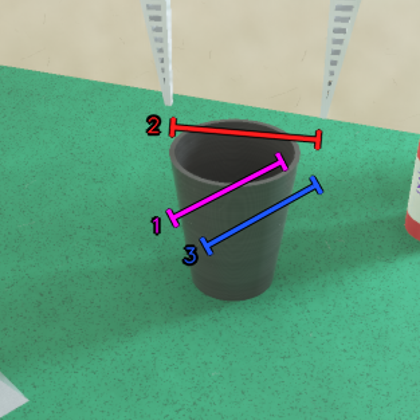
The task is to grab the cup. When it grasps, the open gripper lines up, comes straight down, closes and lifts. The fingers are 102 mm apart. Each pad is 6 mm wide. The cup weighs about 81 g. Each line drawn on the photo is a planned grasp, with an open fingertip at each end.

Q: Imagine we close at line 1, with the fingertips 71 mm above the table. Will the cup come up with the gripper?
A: Yes.
